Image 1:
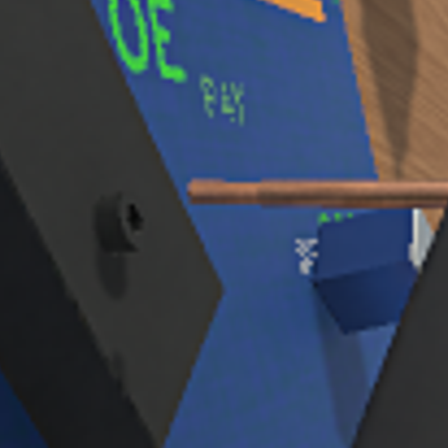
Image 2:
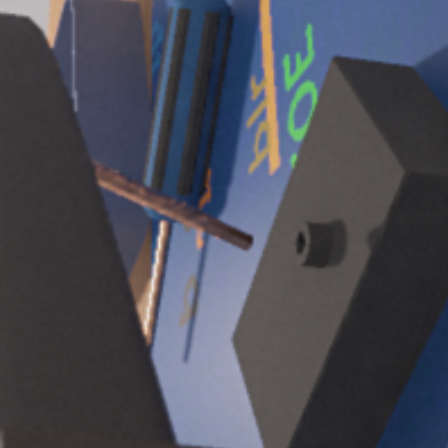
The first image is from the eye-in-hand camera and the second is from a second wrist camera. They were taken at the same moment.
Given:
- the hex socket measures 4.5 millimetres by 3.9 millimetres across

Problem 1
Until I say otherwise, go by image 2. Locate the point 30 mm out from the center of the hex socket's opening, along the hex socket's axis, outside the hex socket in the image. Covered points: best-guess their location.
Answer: (147, 224)
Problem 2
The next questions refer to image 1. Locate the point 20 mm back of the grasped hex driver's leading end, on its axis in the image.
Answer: (334, 194)
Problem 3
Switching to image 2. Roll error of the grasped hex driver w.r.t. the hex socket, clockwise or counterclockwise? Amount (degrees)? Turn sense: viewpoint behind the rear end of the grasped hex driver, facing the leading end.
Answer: Can't tell exactly from this view: probably between 25° clockwise and 18° counterclockwise. I'd look again from closer, or from another side.
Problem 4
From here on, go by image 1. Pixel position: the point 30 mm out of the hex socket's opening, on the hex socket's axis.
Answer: (330, 168)
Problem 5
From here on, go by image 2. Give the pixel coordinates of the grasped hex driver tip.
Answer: (249, 243)
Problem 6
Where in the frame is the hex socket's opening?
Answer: (300, 243)
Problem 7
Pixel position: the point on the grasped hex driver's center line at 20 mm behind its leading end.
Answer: (158, 201)
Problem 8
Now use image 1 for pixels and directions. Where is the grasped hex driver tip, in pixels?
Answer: (190, 193)
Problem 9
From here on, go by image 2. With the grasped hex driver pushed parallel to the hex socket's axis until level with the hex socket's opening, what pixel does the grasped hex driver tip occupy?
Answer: (297, 249)
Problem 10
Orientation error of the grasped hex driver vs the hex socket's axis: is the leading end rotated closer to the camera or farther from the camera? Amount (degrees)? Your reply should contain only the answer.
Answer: 8° farther
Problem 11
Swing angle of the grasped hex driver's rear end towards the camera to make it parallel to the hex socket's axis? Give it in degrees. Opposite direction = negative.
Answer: -8
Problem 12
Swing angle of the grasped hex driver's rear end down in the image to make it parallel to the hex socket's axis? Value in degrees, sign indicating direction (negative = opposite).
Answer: +17
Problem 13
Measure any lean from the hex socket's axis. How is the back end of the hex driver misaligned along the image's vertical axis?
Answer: Tilted up
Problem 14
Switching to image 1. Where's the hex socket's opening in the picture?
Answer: (135, 219)
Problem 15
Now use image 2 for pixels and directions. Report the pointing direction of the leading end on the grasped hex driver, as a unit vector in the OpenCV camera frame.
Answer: [0.89, 0.42, 0.17]
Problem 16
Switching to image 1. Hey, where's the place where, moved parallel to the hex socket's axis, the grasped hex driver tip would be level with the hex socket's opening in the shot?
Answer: (130, 209)
